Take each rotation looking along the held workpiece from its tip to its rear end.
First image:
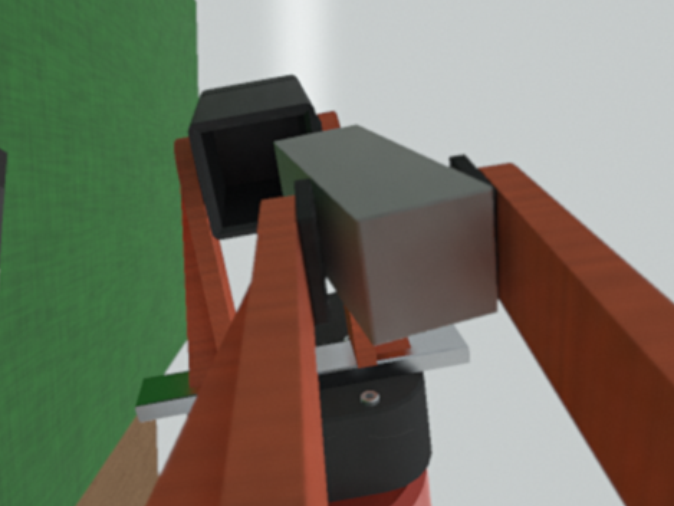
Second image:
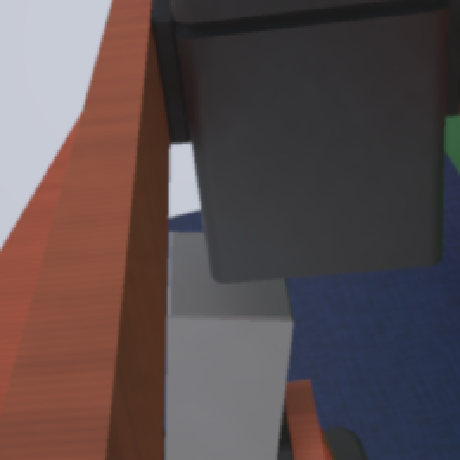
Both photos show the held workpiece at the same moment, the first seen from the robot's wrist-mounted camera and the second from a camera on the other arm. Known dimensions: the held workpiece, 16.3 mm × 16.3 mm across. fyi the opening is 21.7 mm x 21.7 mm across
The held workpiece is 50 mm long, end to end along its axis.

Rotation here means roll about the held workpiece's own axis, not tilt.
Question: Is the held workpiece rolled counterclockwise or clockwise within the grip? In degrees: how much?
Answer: Clockwise, 0.5 deg

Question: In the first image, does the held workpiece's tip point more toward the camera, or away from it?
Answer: Away
